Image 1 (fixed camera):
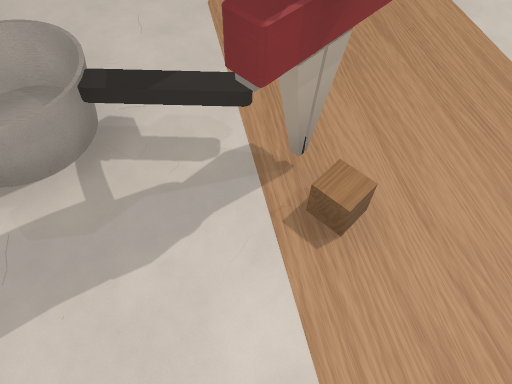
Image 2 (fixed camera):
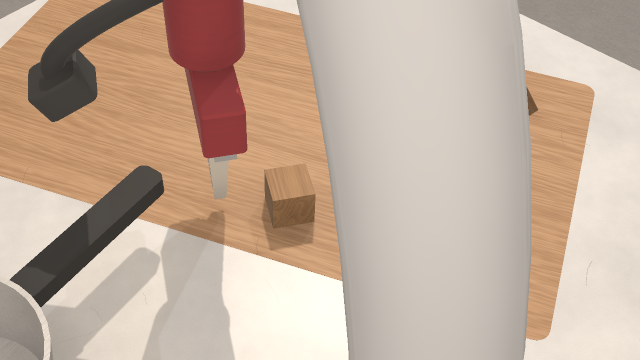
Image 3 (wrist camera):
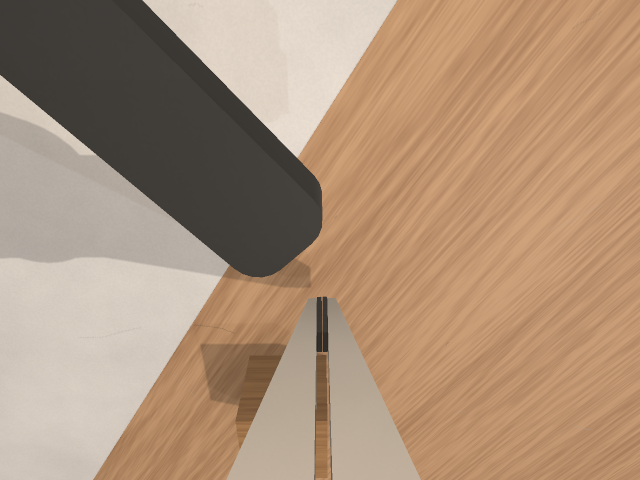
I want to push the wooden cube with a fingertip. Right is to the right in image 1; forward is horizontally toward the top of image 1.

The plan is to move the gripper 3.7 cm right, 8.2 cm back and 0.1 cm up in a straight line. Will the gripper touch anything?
Yes.
